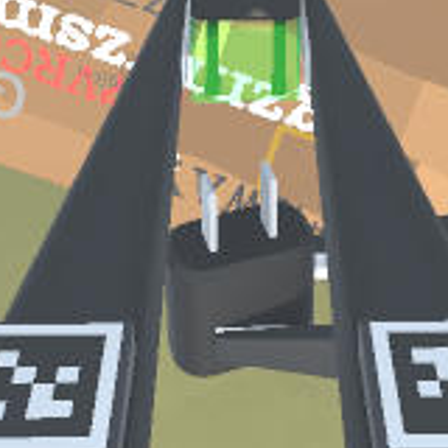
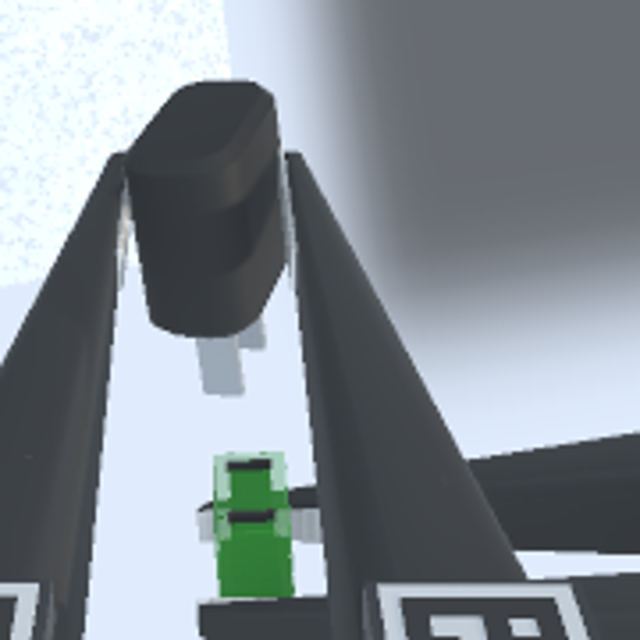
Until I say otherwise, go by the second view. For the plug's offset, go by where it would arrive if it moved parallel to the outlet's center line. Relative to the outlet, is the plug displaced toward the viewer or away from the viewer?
Away from the viewer
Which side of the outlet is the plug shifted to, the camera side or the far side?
The far side, 2 mm.
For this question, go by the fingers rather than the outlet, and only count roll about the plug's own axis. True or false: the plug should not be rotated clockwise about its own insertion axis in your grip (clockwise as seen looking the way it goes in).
True
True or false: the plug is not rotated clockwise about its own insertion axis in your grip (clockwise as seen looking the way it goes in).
False
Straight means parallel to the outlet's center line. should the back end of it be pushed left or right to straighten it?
right
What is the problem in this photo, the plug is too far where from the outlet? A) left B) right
A
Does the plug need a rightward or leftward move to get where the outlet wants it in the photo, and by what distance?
Rightward, 1 mm
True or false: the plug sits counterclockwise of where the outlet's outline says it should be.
False.
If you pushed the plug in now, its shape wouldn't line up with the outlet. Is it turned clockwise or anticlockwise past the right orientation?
It's turned clockwise past it.
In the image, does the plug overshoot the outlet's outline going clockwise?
Yes.
